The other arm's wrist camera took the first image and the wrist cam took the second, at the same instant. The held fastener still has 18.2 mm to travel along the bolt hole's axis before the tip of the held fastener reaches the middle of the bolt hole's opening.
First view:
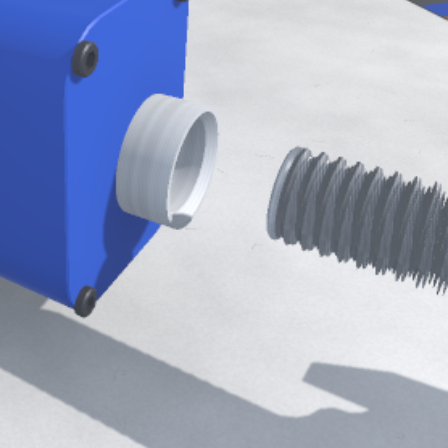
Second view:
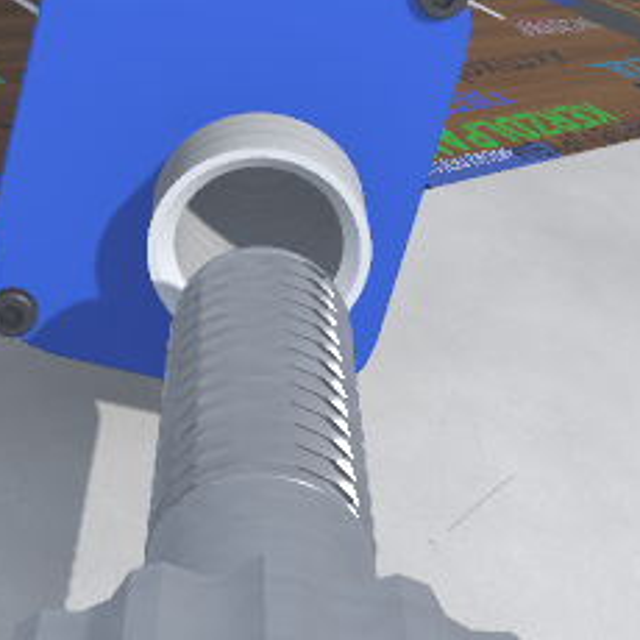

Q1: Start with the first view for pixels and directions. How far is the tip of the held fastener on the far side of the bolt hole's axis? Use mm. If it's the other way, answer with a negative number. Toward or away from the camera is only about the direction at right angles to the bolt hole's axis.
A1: 0
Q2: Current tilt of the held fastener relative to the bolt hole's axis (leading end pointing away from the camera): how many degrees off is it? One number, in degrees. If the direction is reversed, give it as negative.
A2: 0
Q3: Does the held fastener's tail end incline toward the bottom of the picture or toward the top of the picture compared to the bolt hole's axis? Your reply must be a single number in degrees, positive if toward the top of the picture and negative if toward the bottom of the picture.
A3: 0
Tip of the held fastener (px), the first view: [283, 192]
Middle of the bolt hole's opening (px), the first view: [194, 168]
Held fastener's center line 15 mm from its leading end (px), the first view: [365, 216]
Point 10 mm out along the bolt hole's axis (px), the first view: [241, 181]
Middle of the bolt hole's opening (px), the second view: [259, 252]
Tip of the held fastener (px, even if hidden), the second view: [260, 323]
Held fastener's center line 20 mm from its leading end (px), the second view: [260, 424]
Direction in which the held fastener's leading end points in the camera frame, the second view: [0.01, -0.28, 0.96]
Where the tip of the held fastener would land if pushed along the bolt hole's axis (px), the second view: [259, 248]
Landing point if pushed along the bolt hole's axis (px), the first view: [194, 166]
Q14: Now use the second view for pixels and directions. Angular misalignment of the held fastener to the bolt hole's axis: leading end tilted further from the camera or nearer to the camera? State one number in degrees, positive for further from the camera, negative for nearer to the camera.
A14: 0
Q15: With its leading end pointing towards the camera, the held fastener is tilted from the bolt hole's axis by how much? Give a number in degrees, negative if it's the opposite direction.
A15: 0
